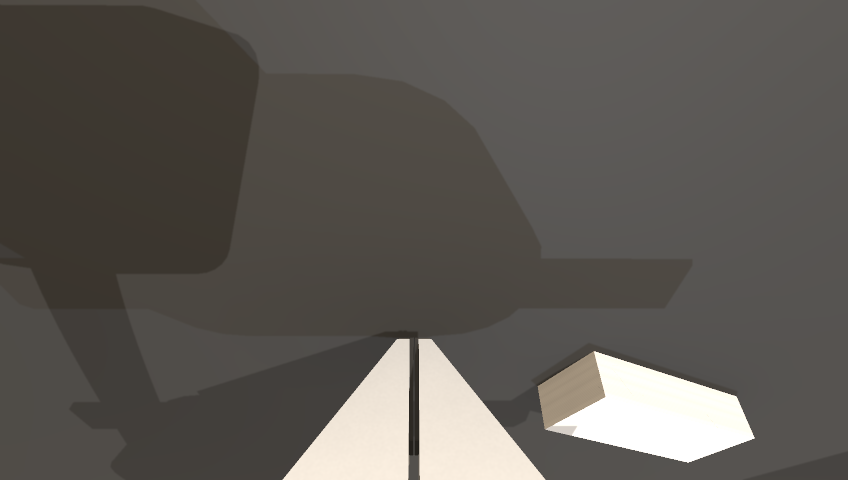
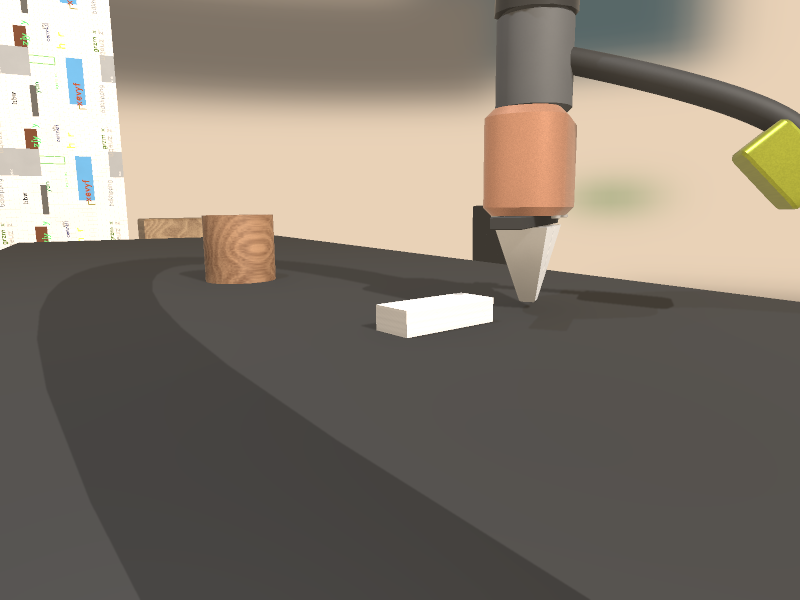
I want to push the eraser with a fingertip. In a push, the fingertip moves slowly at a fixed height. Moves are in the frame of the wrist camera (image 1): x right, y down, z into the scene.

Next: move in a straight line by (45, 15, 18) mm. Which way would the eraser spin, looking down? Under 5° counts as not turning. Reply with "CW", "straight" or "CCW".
straight
